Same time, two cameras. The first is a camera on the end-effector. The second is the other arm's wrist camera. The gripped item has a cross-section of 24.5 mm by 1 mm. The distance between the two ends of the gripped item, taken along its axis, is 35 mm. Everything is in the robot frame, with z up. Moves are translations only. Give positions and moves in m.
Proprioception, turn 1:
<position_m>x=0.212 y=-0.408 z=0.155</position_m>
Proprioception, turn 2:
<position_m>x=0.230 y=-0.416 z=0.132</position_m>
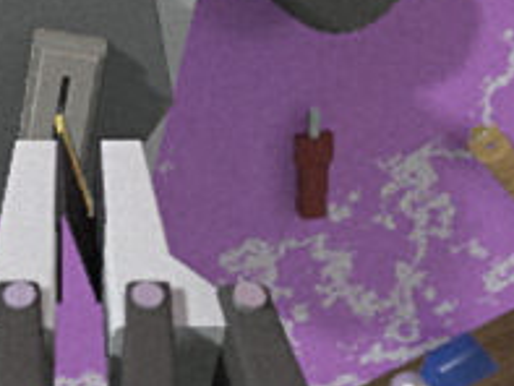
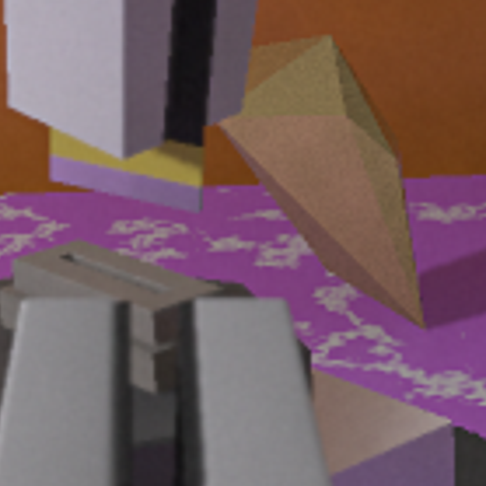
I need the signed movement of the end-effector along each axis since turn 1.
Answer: x=0.018 y=-0.008 z=-0.023
